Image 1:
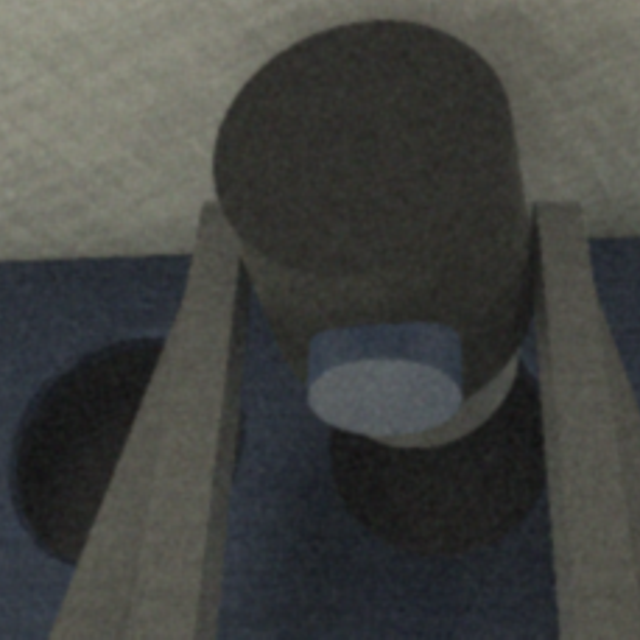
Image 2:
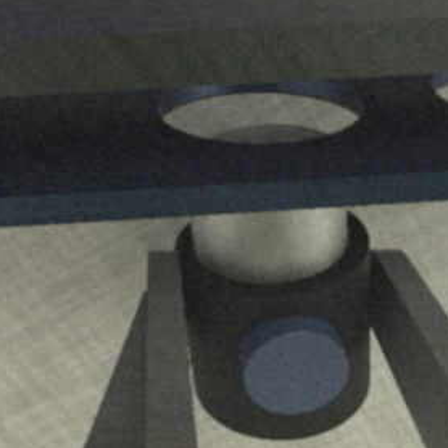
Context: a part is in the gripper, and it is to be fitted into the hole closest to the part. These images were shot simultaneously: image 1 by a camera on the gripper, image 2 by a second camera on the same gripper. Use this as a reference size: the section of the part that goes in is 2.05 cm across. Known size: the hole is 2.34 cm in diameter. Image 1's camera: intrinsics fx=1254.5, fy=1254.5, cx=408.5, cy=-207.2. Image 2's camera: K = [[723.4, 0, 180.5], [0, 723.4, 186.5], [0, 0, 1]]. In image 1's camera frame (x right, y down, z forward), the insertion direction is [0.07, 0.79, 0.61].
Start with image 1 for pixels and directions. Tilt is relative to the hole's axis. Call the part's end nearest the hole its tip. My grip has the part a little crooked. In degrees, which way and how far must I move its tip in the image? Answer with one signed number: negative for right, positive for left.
5°
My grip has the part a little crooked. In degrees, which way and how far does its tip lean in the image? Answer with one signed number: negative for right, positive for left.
-5°
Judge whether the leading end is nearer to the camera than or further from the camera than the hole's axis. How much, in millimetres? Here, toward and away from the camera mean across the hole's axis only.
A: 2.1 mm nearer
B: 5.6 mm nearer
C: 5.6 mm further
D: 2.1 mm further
C
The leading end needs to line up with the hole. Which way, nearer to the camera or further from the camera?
Nearer
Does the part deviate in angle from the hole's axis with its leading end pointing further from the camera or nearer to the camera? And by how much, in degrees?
0°
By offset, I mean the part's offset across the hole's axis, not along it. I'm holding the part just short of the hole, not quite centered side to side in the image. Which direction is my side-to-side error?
Leftward.
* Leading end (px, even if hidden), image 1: [422, 351]
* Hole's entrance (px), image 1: [439, 430]
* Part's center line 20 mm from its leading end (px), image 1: [391, 243]
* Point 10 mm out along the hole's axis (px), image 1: [434, 382]
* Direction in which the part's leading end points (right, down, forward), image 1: [0.15, 0.78, 0.61]
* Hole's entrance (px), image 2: [258, 128]
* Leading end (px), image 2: [263, 153]
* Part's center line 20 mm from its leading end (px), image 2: [273, 282]
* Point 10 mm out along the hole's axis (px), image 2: [258, 203]
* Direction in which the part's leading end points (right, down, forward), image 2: [-0.12, -0.89, -0.45]
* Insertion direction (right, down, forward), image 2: [-0.04, -0.89, -0.45]
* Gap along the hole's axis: 5.7 mm
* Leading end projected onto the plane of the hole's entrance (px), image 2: [263, 111]
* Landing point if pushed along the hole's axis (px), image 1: [425, 378]
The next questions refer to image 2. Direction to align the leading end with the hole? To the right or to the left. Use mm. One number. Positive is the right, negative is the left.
-0.5
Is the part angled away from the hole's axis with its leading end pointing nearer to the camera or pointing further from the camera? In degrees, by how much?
1° nearer
